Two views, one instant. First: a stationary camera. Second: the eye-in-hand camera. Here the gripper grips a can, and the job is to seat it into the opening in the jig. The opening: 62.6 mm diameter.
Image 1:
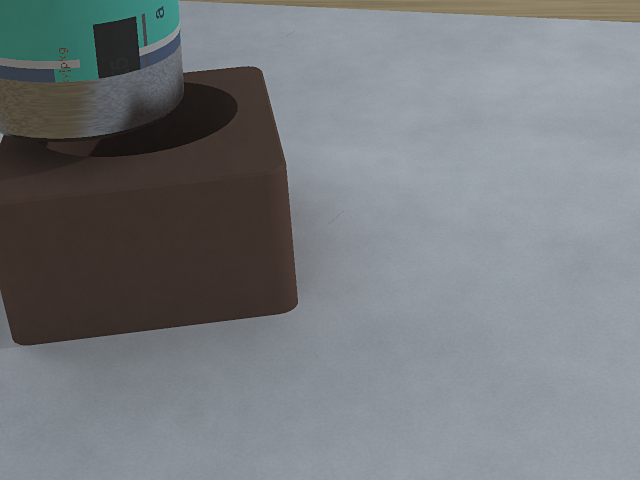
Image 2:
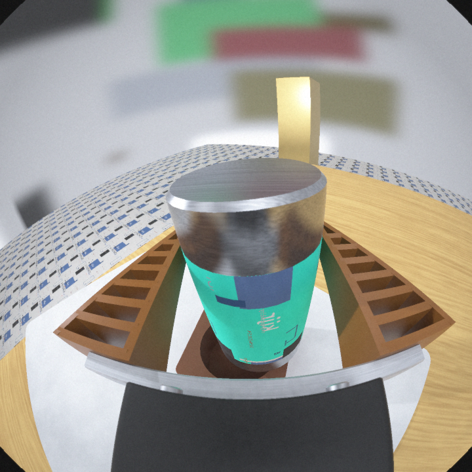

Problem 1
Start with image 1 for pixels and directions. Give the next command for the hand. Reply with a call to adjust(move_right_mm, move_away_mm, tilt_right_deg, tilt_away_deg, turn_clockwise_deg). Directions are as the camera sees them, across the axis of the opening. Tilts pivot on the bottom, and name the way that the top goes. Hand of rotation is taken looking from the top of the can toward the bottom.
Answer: adjust(15.8, 7.1, -3, 3, 0)
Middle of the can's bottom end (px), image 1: (79, 101)
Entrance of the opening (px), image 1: (136, 116)
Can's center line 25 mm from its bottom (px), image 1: (69, 19)
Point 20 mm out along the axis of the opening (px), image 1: (126, 53)
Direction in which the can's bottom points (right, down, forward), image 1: [0.00, 0.87, 0.49]
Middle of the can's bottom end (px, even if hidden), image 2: (260, 335)
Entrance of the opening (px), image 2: (239, 346)
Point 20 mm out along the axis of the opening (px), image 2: (237, 335)
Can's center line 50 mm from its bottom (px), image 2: (257, 294)
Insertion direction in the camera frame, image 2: [0.08, 0.81, 0.58]
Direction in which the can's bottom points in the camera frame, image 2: [0.13, 0.84, 0.53]
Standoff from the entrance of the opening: 9.4 mm
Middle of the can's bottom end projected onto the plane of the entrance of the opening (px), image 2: (260, 340)
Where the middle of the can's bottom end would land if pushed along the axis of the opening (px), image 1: (85, 131)
